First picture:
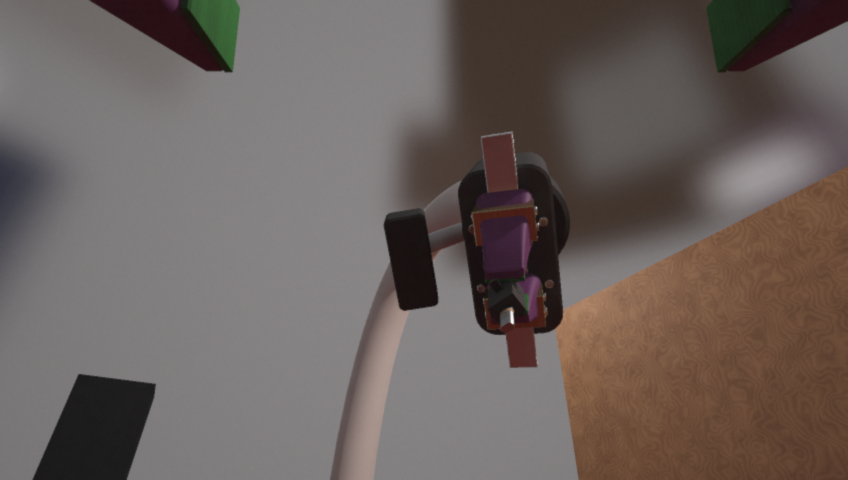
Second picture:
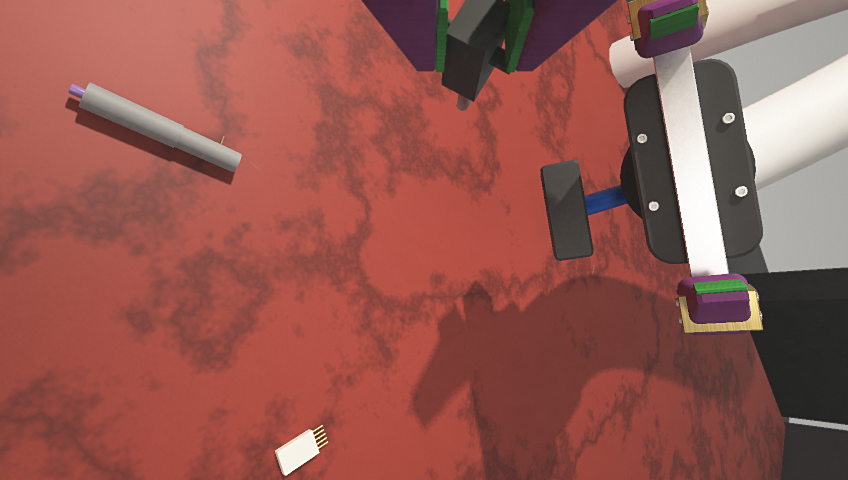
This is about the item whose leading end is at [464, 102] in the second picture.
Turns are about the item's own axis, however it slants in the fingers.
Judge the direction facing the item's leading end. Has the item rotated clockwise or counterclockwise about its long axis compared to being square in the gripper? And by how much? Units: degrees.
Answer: 30.0° counterclockwise

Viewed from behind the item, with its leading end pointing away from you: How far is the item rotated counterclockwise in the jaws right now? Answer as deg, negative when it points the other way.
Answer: -30.0

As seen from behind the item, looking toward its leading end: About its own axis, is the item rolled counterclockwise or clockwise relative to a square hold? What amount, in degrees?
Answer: 30.0° clockwise

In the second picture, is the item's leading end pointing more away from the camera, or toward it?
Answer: Away
